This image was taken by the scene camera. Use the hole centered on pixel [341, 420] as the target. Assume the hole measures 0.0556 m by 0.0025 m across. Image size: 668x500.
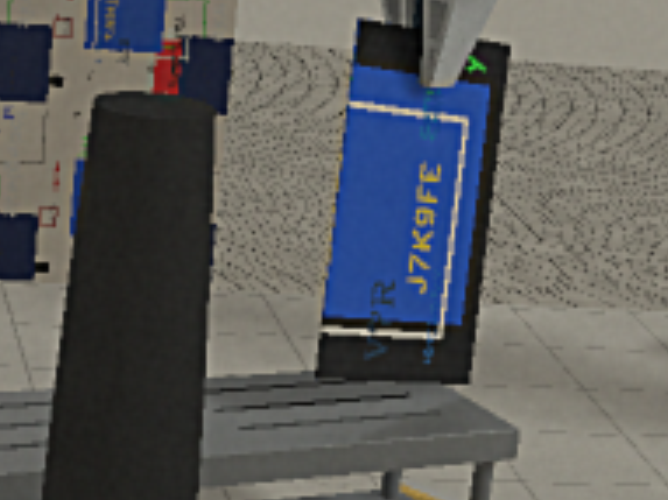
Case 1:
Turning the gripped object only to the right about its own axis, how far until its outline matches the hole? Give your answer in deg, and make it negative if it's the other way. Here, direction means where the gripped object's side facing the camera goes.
-14
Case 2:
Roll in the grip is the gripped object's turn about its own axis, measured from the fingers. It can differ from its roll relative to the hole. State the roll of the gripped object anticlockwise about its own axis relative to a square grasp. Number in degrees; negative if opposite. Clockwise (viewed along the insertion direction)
-1
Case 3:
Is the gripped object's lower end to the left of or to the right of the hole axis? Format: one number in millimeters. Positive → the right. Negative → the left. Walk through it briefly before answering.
Tip at (394, 381), hole at (341, 420)
Gap along the axis ≈ 6.2 mm
Pushed straight in, it lands at (391, 405)
Its miss has a component of 47.9 px to the right
Scale that way ≈ 4.12 px/mm
Offset = 47.9 / 4.12 = 11.6 mm
=> 11.6
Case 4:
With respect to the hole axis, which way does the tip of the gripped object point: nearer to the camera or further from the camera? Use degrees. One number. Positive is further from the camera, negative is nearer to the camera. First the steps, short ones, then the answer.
If it were straight, the gripped object would be seen about 73° from end-on
It's seen about 86° from end-on
Its upper end leans 86 - 73 = 13° further from the camera, so its tip points nearer to the camera
=> -13
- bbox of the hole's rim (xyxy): [236, 410, 442, 430]
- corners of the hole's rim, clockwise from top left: (236, 426), (437, 410), (442, 414), (241, 430)
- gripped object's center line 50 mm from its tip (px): (418, 178)
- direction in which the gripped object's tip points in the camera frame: [-0.12, 0.99, 0.06]
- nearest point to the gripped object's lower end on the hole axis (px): (344, 396)
